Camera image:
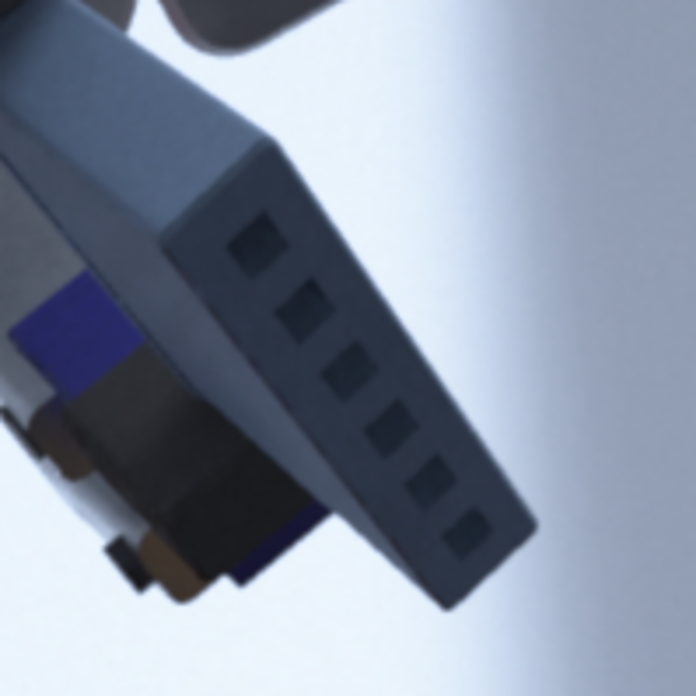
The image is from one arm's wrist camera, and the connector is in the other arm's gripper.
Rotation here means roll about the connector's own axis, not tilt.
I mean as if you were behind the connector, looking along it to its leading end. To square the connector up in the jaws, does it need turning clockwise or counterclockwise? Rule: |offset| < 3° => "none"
counterclockwise

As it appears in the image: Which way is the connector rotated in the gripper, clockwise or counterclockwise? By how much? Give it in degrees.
counterclockwise, 5°

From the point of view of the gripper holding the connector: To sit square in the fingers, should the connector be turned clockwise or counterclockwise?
counterclockwise
